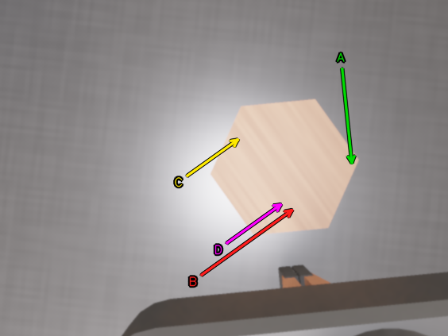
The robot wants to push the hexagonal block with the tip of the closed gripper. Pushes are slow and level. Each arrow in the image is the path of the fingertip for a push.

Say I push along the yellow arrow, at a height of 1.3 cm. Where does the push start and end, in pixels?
From (187, 175) to (237, 139)

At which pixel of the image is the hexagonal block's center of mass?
(282, 167)

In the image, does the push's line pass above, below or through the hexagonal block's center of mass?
Above it

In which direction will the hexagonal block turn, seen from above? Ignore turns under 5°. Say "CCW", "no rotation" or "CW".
CW
